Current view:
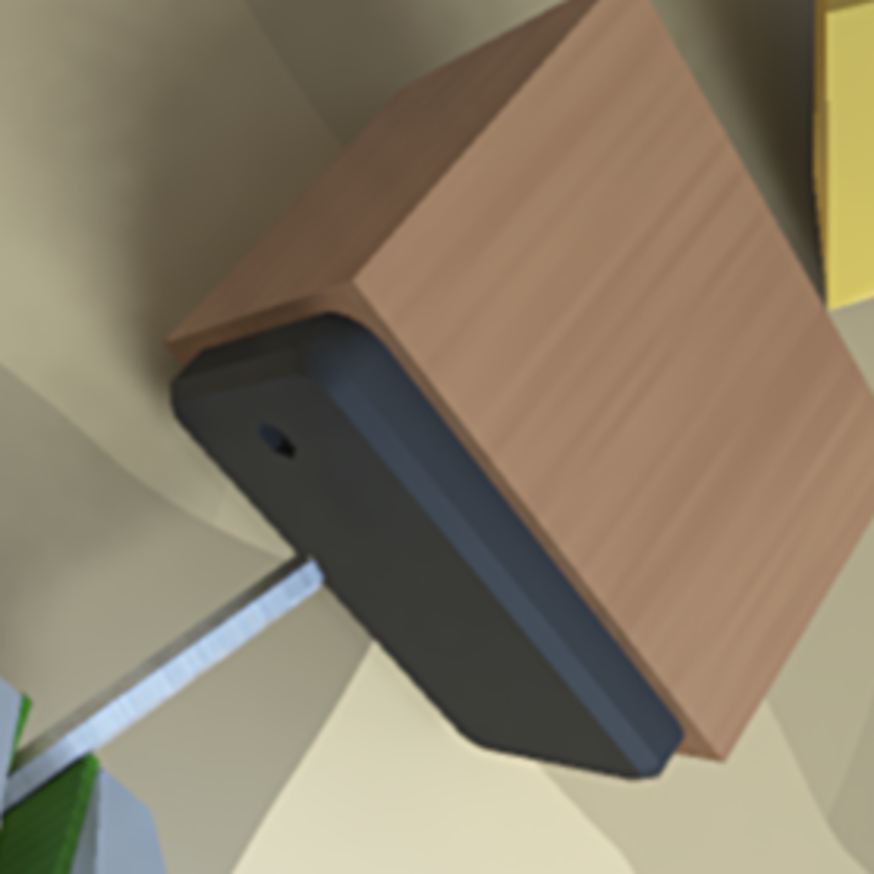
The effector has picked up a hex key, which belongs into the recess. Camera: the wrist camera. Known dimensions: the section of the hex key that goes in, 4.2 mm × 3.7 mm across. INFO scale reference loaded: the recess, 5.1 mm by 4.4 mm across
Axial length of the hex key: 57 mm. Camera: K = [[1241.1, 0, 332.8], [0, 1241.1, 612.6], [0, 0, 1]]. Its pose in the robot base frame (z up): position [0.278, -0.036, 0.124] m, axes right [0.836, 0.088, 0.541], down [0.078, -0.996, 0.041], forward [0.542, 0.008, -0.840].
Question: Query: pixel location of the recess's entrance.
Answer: [276, 440]
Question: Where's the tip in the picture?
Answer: [310, 568]
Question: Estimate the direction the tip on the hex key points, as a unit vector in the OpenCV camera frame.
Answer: [0.72, -0.54, 0.44]
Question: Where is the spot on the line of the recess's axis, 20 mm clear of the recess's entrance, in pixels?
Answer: [146, 593]
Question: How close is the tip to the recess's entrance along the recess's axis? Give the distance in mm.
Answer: 5.6 mm
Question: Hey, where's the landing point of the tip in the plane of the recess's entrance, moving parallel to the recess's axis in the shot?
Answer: [342, 529]
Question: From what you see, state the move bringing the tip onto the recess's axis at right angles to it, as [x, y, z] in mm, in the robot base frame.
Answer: [-9.6, 7.4, 1.8]
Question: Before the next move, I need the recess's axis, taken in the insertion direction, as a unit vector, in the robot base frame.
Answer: [0.61, 0.79, 0.00]
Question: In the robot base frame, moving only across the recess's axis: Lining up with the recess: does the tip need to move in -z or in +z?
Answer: +z
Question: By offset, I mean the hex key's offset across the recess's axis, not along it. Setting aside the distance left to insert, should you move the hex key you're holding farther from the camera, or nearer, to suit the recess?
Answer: Nearer
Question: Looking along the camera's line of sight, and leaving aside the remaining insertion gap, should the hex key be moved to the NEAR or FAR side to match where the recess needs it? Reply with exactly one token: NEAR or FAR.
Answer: NEAR
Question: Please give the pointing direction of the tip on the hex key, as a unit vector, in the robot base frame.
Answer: [0.80, 0.60, 0.00]
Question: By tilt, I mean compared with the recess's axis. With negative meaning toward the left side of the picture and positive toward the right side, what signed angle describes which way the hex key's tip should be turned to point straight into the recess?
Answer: -14°
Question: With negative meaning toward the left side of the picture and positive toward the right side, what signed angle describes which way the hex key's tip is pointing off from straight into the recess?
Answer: +14°
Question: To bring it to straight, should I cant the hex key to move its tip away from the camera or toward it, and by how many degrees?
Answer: Tip toward the camera, 6°
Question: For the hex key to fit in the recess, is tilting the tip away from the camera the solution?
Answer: No
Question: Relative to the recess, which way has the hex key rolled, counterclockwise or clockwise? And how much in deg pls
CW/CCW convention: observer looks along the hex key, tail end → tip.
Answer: Can't tell exactly from this view: somewhere between 8° clockwise and 27° counterclockwise. A closer look or another angle would help.
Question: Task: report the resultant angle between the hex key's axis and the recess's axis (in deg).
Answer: 15°
